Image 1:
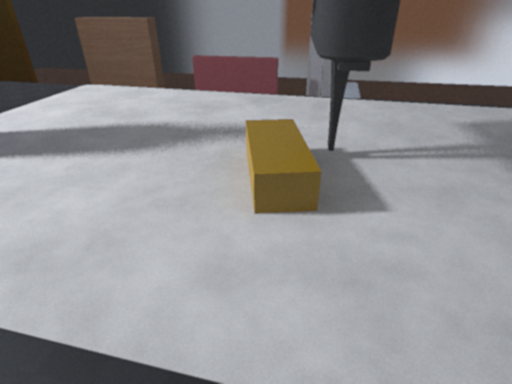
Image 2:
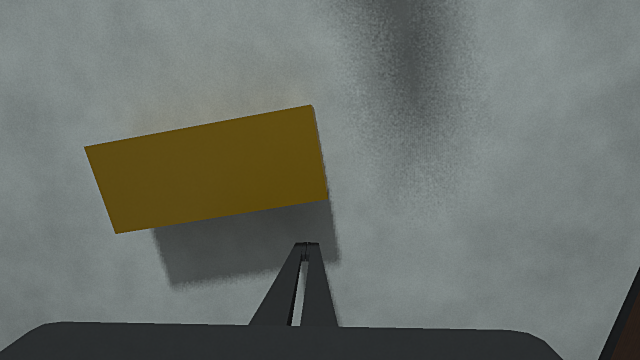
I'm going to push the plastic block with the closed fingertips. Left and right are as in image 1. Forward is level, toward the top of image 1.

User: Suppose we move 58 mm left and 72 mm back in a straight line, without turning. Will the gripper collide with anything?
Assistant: Yes.
